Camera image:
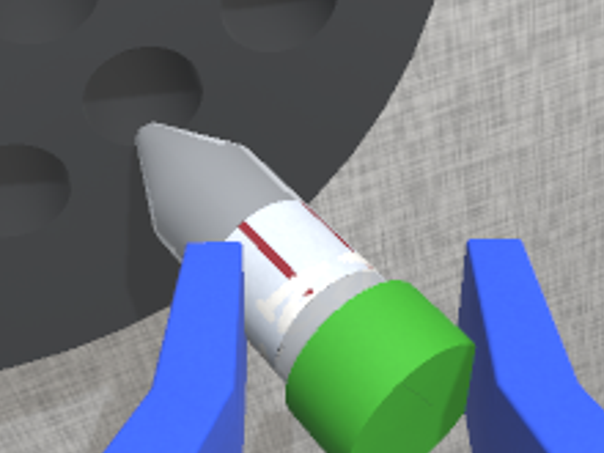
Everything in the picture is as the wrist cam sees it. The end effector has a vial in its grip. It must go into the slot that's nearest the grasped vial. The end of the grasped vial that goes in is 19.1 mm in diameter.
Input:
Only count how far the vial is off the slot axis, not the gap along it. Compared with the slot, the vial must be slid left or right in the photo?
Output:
Right

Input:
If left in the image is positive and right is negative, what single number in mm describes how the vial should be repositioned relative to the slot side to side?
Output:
-1.0 mm

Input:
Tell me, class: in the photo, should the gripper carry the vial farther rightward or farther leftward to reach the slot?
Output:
It should carry it farther rightward.

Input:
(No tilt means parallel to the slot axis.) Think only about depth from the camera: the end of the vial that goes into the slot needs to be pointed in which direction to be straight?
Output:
Away from the camera

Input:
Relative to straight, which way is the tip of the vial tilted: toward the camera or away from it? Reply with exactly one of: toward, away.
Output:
toward

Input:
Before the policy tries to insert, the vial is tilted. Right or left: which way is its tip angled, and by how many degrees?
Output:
Left, 19 degrees

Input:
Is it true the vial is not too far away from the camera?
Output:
No

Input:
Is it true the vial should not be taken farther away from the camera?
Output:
Yes

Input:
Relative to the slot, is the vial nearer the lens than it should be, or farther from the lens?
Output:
Farther
